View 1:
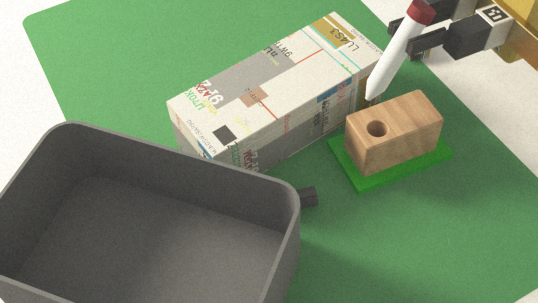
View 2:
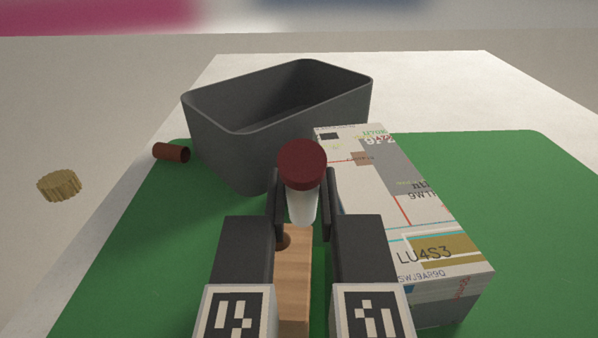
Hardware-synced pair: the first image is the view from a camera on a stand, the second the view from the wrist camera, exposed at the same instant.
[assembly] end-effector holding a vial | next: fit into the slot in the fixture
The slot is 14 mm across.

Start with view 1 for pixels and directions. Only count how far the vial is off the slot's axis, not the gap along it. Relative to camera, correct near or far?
Near

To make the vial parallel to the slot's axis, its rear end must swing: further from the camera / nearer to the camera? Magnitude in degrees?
18° nearer

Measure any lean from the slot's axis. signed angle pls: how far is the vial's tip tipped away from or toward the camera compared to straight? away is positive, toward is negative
-18°

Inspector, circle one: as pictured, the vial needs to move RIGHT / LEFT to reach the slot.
Right

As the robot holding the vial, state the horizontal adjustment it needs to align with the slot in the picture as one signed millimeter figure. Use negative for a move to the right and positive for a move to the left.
-9 mm
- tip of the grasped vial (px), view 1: x=367, y=99
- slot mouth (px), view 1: x=377, y=128
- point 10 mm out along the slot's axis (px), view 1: x=379, y=119
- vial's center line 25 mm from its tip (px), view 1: x=385, y=69
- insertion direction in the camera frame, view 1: [0.04, 0.59, 0.80]
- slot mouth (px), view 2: x=277, y=240
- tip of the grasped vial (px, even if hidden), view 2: x=302, y=220
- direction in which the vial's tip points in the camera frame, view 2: [0.01, 0.43, 0.90]
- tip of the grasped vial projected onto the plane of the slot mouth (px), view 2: x=302, y=239
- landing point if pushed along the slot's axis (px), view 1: x=365, y=114
